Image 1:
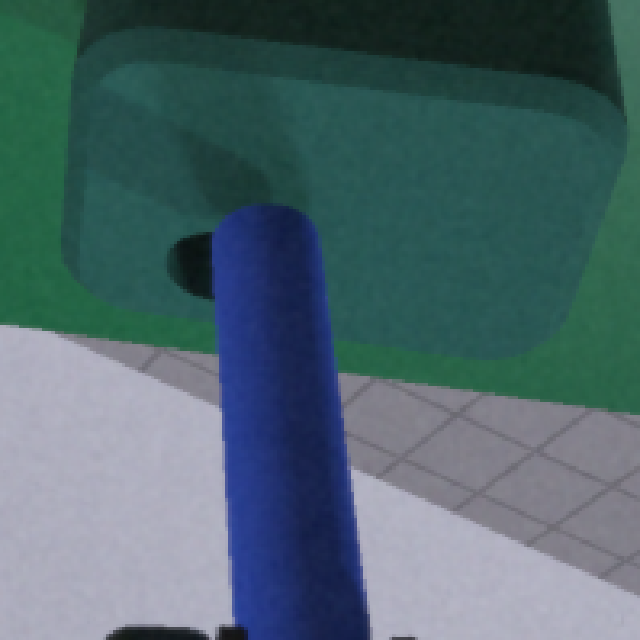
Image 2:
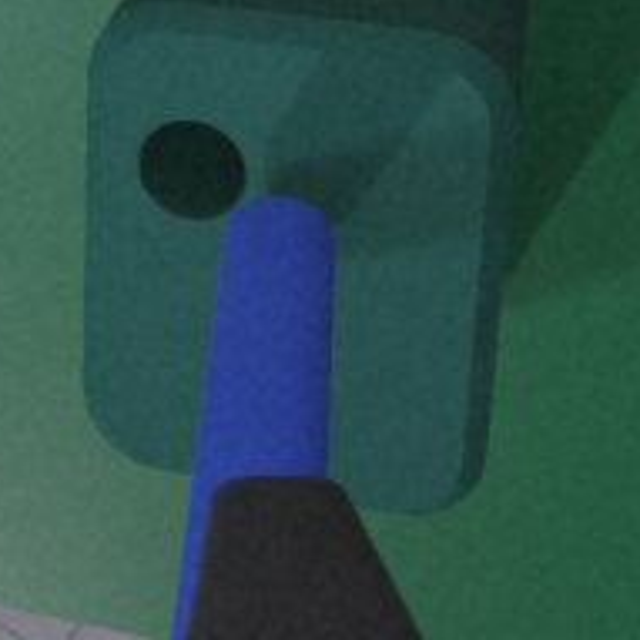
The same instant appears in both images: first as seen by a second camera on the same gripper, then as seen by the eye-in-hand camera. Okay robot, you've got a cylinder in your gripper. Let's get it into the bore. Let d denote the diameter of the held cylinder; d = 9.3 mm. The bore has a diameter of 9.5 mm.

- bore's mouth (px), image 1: [217, 267]
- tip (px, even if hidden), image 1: [265, 237]
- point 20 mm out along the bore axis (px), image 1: [199, 457]
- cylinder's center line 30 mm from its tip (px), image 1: [292, 529]
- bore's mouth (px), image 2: [191, 170]
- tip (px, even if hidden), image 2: [279, 238]
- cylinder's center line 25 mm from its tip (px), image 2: [262, 443]
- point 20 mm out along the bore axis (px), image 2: [137, 289]
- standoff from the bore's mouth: 3 mm
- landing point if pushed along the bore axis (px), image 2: [285, 221]
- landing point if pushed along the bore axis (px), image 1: [266, 211]

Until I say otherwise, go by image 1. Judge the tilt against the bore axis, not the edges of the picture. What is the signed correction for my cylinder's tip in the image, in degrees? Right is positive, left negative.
6°

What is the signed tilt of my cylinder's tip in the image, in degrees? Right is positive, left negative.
-6°

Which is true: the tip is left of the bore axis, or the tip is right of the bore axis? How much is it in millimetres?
right, 4 mm

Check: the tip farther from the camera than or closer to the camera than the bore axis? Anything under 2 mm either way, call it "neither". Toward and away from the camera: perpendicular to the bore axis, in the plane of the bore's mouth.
closer

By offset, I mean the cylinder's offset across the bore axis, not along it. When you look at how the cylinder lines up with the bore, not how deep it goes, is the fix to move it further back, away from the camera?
Yes

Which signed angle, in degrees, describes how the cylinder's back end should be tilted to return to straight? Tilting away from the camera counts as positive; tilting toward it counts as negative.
+6°
